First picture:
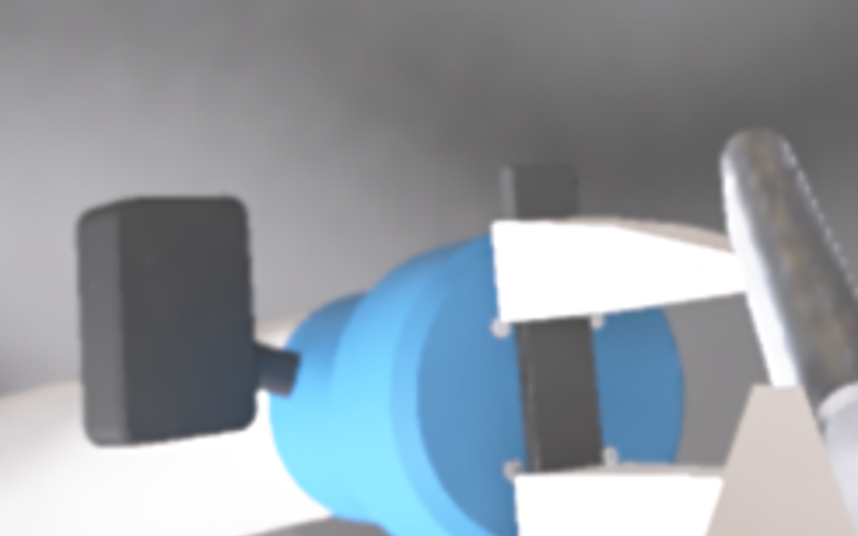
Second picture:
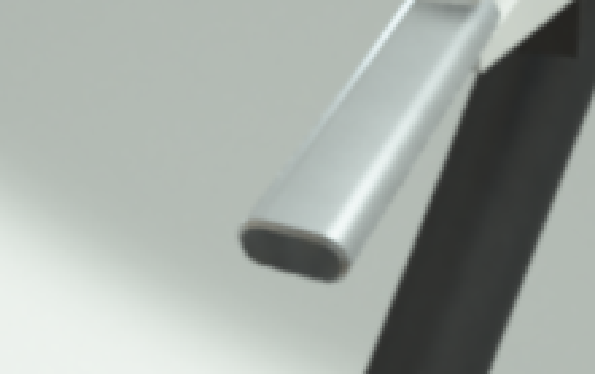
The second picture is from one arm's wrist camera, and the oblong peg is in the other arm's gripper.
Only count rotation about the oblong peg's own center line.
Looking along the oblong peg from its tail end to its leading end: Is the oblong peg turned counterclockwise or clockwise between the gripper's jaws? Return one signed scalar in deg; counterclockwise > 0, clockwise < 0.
6

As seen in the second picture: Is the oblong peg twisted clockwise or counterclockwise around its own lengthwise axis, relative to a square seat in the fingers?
clockwise

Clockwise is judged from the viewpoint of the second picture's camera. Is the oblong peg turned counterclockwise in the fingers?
no
